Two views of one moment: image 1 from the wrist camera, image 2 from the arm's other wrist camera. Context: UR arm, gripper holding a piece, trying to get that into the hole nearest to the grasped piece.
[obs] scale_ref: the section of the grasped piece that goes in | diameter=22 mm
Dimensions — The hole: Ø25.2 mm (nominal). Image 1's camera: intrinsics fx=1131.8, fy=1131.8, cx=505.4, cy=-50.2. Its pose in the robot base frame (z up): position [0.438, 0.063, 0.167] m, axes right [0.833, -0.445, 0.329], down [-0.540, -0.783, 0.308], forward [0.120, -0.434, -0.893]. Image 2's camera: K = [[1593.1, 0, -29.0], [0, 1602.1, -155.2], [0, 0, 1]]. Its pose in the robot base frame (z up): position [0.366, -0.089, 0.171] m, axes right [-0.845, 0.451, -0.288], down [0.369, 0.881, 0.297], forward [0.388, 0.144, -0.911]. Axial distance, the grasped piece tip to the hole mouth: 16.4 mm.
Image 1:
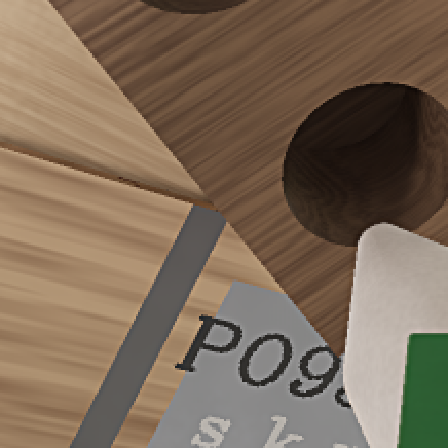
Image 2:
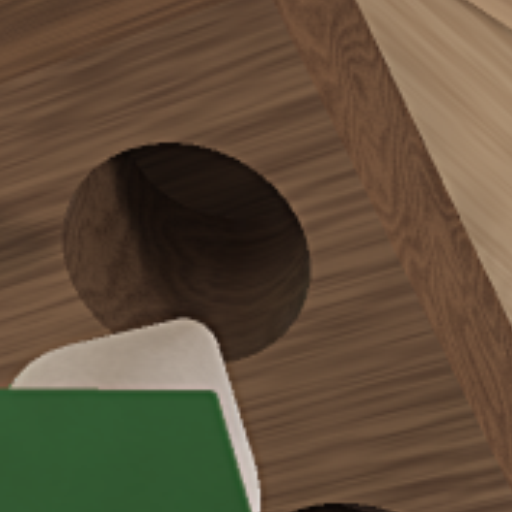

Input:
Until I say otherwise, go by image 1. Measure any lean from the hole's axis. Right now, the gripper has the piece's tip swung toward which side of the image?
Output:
Left
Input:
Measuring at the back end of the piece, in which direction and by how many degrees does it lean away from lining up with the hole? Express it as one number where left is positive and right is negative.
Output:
-4°
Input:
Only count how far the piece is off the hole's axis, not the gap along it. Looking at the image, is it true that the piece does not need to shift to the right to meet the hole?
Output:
No
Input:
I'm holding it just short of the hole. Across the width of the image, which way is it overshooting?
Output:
To the left.
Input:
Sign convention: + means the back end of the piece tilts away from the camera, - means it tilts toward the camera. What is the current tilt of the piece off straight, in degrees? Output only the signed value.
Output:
+6
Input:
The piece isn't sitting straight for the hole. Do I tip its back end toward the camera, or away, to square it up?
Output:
Toward
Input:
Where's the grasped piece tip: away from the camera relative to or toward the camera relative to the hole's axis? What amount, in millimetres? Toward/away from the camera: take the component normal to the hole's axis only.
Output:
0 mm
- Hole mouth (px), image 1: [374, 166]
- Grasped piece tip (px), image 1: [378, 242]
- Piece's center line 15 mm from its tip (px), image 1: [423, 318]
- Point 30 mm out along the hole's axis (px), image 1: [433, 292]
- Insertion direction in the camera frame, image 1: [-0.33, -0.31, 0.89]
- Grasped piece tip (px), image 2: [189, 346]
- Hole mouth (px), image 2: [183, 256]
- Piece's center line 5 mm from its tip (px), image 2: [174, 375]
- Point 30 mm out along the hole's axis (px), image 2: [123, 447]
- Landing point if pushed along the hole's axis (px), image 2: [216, 251]
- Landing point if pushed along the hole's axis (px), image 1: [351, 177]
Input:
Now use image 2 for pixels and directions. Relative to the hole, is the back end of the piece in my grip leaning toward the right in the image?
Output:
No
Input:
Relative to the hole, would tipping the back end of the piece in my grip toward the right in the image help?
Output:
Yes
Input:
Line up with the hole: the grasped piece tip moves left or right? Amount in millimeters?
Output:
Left, 3 mm
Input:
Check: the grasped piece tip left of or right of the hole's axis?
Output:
Right
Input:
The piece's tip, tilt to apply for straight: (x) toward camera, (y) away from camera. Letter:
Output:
x
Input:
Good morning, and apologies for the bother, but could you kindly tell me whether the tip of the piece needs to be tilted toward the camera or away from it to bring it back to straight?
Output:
Toward
